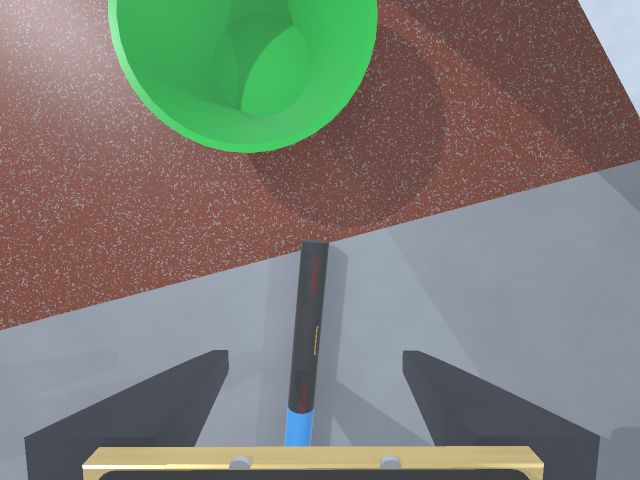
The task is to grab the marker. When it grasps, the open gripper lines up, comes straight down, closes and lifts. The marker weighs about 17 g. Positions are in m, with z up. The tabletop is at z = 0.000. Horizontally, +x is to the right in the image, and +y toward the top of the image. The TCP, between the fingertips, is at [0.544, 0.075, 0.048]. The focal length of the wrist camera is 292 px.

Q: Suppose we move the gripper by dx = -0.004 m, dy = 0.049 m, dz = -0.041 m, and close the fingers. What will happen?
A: It's held firmly, and lifts cleanly.
